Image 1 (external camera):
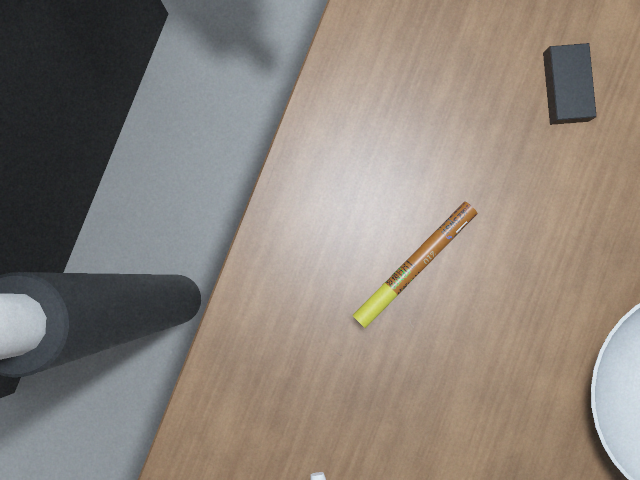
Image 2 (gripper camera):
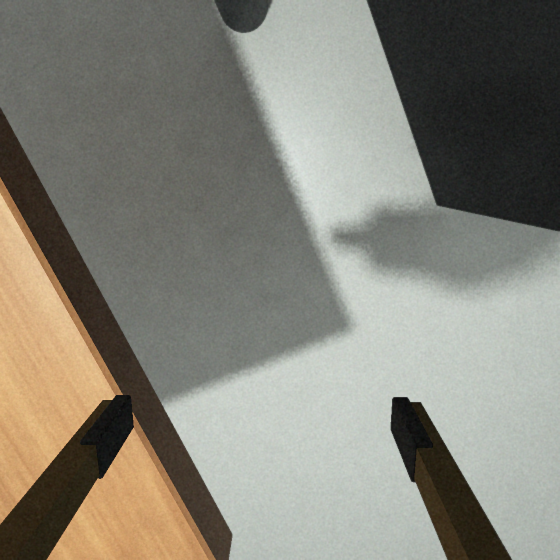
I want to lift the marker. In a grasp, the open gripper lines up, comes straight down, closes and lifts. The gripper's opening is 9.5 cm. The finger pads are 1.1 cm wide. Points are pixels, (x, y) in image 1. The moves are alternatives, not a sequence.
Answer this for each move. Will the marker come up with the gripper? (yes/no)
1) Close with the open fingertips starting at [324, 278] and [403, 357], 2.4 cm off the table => no
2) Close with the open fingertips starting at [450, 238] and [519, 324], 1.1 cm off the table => no
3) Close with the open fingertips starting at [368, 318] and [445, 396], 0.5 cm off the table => no
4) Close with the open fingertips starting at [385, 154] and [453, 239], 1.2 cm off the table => no
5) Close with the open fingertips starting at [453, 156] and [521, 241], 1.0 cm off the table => no
